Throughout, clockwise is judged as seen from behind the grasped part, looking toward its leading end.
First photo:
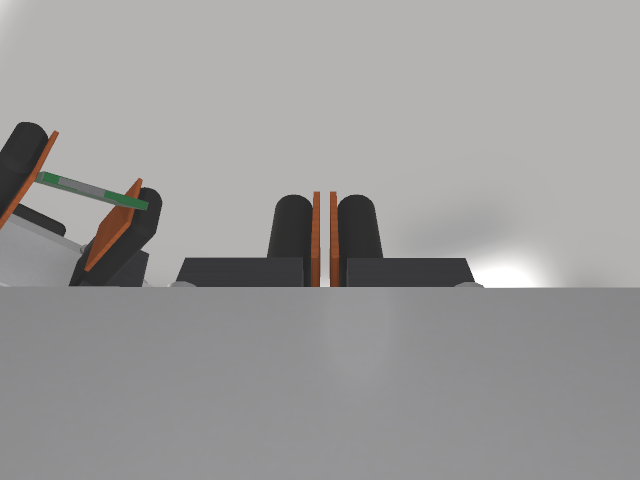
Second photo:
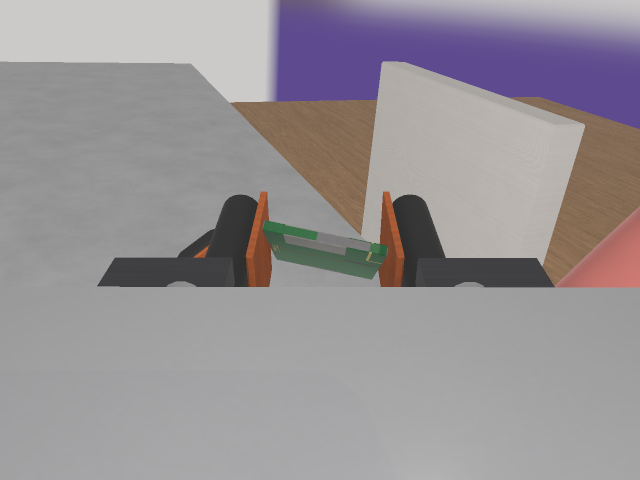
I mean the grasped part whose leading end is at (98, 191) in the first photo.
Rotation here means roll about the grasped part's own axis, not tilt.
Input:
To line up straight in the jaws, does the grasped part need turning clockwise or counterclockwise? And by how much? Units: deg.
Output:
counterclockwise, 12°

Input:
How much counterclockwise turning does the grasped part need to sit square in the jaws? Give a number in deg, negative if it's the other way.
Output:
12
